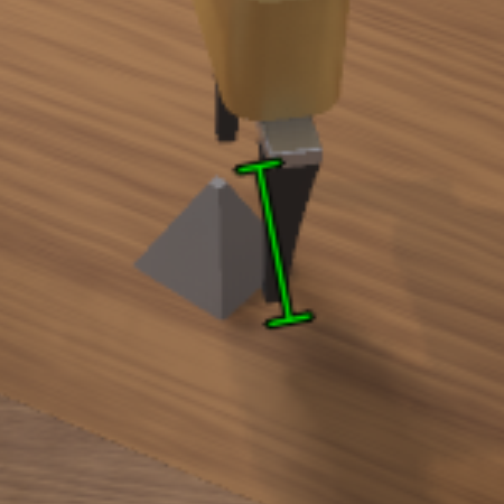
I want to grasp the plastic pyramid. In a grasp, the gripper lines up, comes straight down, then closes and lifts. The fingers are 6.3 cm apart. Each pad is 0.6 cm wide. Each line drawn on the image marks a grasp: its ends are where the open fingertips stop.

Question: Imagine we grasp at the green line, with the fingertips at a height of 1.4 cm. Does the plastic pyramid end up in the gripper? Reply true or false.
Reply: false
